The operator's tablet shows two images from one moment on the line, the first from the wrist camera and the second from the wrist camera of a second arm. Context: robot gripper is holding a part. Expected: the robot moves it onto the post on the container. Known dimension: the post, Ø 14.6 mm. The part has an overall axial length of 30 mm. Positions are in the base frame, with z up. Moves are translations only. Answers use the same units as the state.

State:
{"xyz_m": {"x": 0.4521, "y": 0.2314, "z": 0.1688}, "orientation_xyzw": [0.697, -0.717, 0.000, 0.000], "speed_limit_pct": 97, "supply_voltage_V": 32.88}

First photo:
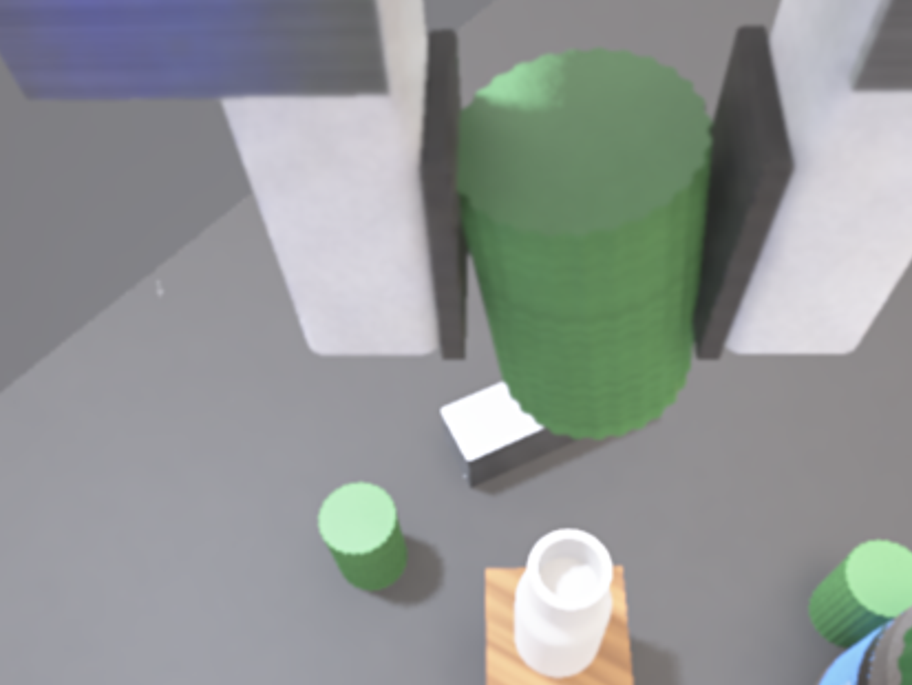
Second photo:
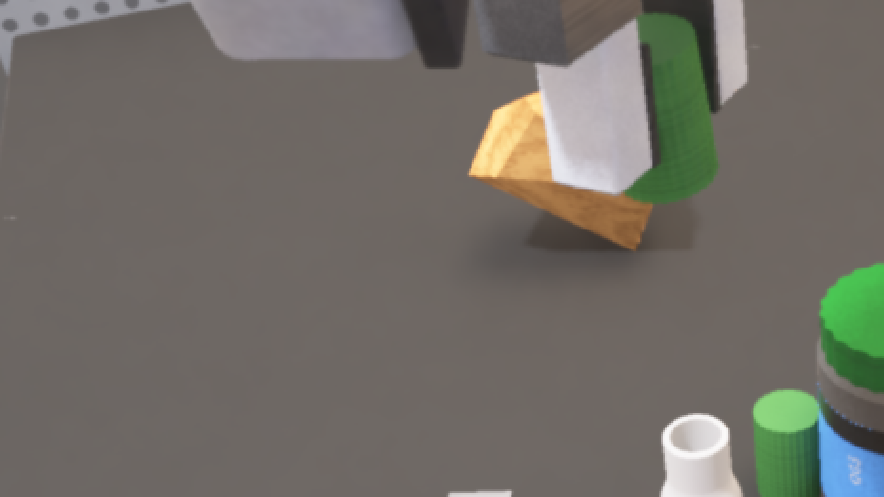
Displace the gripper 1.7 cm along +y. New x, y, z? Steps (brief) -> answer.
Now at {"x": 0.4521, "y": 0.2314, "z": 0.1688}
Move by {"x": 0.0000, "y": 0.0170, "z": 0.0000}
x: 0.4521 + 0.0000 = 0.4521
y: 0.2314 + 0.0170 = 0.2484
z: 0.1688 + 0.0000 = 0.1688
Final answer: {"x": 0.4521, "y": 0.2484, "z": 0.1688}

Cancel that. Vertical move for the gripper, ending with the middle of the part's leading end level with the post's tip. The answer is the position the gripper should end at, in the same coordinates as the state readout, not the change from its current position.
{"x": 0.4521, "y": 0.2314, "z": 0.1009}
